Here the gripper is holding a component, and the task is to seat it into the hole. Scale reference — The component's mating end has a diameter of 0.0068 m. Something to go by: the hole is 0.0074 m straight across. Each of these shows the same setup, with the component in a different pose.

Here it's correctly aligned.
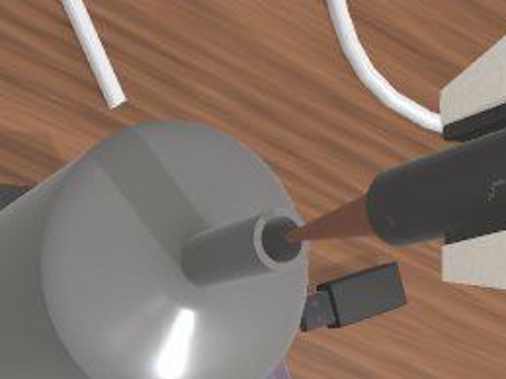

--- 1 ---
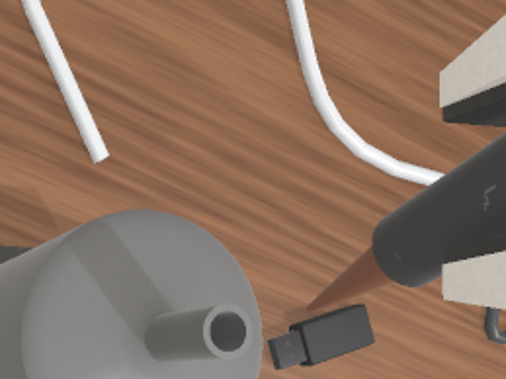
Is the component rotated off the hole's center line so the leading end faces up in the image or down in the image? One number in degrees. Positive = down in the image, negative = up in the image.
+13
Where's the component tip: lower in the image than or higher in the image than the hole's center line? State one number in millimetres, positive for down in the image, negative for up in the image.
-2.0
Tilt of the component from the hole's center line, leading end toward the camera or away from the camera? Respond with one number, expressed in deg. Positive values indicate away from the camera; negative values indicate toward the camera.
+3
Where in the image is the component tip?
(310, 308)
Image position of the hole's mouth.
(228, 331)
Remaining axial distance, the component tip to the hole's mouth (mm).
24.4 mm

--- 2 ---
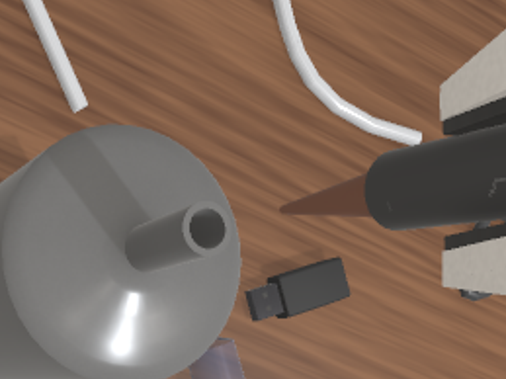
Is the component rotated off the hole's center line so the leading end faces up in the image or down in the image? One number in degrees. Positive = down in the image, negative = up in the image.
-5
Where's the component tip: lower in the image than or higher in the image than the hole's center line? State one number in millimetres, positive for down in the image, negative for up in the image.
+0.9
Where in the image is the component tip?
(283, 209)
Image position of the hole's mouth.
(207, 228)
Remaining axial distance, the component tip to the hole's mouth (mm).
26.4 mm

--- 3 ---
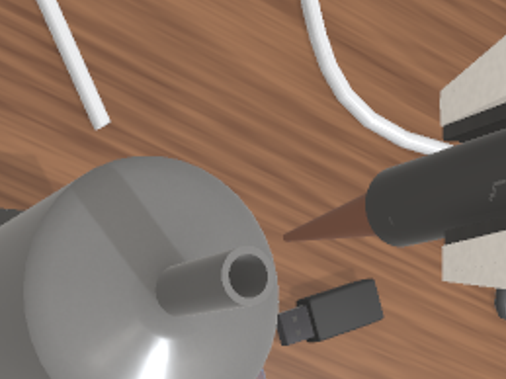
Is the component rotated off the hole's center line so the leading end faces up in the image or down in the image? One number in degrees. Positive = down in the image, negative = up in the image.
0
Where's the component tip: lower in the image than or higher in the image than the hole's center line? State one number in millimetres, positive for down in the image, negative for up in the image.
-4.5
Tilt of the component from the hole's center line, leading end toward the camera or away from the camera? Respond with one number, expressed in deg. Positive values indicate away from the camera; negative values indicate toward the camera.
0
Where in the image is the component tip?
(286, 237)
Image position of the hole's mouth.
(248, 275)
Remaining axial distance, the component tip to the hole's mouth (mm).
11.7 mm

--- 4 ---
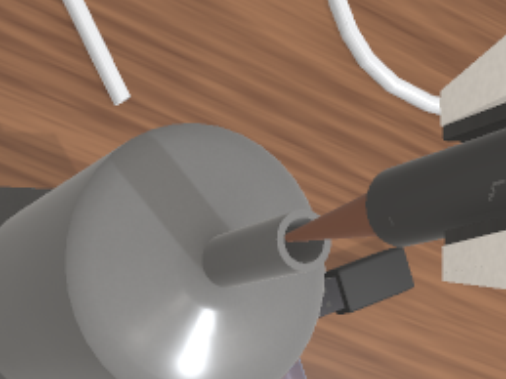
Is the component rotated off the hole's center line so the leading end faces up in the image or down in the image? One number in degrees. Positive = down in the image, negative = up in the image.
0
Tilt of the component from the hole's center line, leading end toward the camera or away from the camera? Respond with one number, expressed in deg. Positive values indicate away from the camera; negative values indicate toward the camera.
0
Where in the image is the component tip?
(288, 237)
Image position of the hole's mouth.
(304, 240)
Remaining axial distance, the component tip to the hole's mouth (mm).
4.2 mm

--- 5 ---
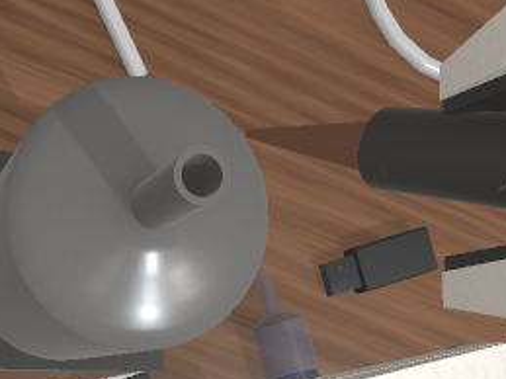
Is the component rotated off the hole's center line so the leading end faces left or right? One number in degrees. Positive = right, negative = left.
-20
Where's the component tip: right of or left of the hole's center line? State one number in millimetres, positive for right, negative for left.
0.0
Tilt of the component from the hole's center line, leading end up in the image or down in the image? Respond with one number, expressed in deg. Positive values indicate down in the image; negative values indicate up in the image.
-17
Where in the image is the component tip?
(248, 133)
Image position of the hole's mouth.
(201, 175)
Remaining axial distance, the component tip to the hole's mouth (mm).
19.4 mm

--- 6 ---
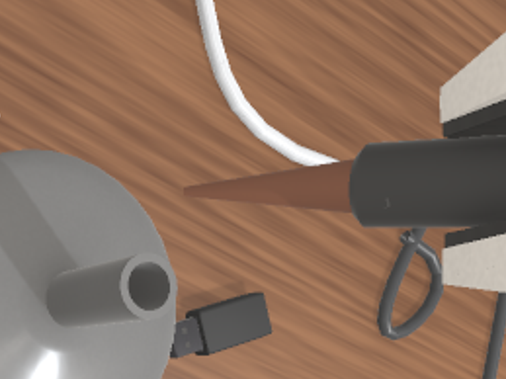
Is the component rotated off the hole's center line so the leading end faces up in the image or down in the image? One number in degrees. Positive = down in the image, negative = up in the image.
-12
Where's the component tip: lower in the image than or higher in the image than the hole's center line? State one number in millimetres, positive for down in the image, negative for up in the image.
-11.9
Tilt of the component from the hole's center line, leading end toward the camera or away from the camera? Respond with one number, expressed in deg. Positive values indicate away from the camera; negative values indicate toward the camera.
-25
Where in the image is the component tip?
(185, 191)
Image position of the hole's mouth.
(149, 286)
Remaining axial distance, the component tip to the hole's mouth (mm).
10.2 mm

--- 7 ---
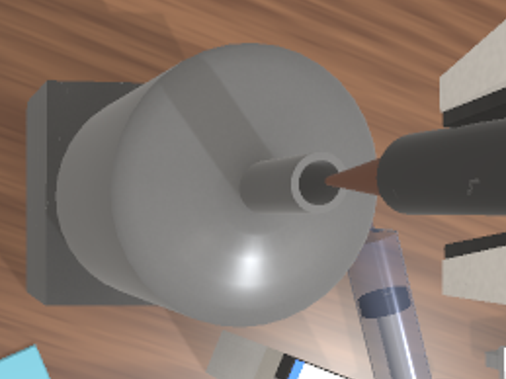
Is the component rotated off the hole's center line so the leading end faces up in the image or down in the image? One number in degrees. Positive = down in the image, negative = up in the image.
0
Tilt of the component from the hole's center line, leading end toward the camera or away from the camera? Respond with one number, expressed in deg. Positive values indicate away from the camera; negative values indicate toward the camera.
0
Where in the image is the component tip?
(329, 180)
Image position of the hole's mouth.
(319, 182)
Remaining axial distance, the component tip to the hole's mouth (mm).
10.4 mm
